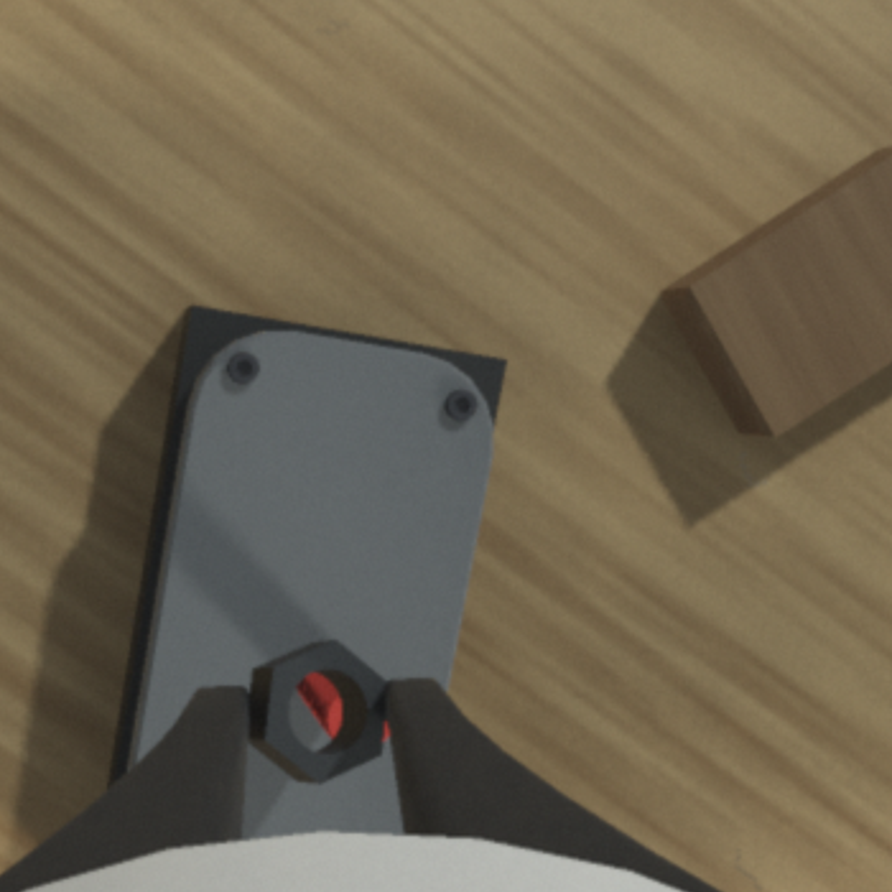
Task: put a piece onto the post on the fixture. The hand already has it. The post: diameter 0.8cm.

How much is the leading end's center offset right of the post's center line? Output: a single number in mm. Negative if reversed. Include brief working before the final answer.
Leading end at (303, 711), post at (360, 719)
Gap along the axis ≈ 9.4 mm
Pushed straight on, it lands at (291, 694)
Its miss has a component of 68.6 px left
Scale that way ≈ 8.92 px/mm
Offset = 68.6 / 8.92 = 7.7 mm
Answer: -7.7

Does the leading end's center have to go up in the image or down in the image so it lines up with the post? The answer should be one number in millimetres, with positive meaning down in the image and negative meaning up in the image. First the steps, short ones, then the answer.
Leading end at (303, 711), post at (360, 719)
Gap along the axis ≈ 9.4 mm
Pushed straight on, it lands at (291, 694)
Its miss has a component of 25.9 px up in the image
Scale that way ≈ 8.82 px/mm
Offset = 25.9 / 8.82 = 2.9 mm
Answer: 2.9

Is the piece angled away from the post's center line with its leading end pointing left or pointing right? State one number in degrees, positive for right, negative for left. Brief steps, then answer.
Leading end at (303, 711)
10 mm back along its center line: (340, 711)
If it were straight, that would be at (318, 732)
The difference has a component of 23.0 px right
At about 9.97 px/mm, that's 23.0 / 9.97 = 2.3 mm
Its rear end leans asin(2.3 / 10) = 13° that way, so its leading end points left
Answer: -13

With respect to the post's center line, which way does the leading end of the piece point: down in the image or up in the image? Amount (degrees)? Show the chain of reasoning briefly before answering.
Leading end at (303, 711)
10 mm back along its center line: (340, 711)
If it were straight, that would be at (318, 732)
The difference has a component of 19.4 px up in the image
At about 9.85 px/mm, that's 19.4 / 9.85 = 2.0 mm
Its rear end leans asin(2.0 / 10) = 12° that way, so its leading end points down in the image
Answer: down, 12°

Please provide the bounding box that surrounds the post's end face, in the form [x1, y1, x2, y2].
[326, 685, 394, 752]

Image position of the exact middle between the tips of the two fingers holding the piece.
(316, 699)

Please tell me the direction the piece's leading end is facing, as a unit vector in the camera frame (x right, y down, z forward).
[-0.30, 0.05, 0.95]

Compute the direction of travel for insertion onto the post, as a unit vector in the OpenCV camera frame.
[-0.07, -0.16, 0.98]
